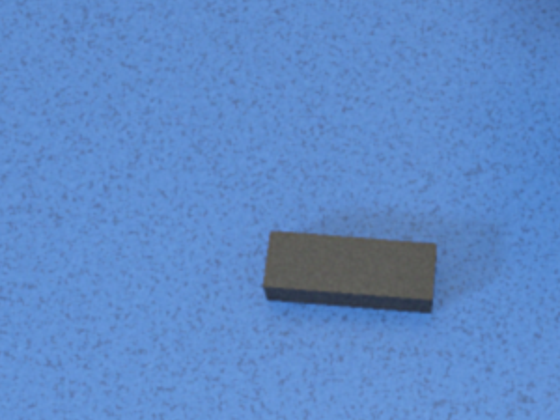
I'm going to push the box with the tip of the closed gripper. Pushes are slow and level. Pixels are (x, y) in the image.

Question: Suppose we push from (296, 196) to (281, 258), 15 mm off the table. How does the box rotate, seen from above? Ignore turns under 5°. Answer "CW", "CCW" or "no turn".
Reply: CCW
